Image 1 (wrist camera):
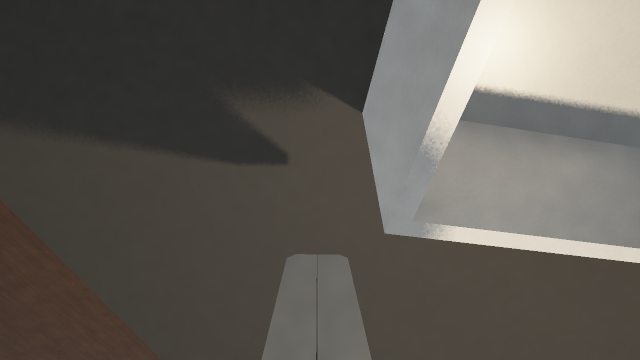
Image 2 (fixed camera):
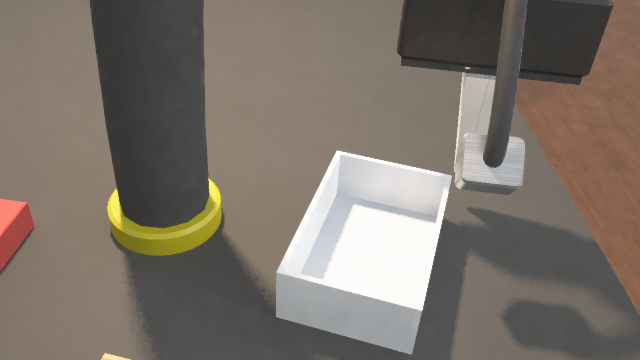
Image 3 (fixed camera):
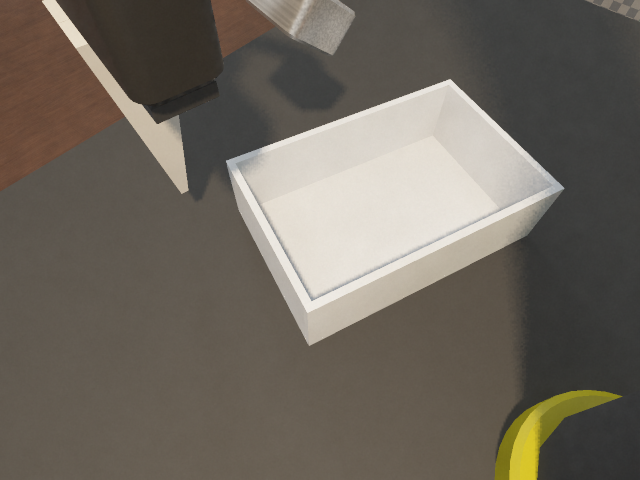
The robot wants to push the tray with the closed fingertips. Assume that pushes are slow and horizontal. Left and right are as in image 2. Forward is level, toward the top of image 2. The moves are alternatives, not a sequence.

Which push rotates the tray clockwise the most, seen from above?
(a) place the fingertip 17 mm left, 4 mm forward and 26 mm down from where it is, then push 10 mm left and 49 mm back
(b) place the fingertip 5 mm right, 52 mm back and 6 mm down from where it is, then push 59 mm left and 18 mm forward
(a)

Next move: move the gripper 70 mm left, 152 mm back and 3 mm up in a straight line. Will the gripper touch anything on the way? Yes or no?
Yes

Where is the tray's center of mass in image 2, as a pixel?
(369, 247)
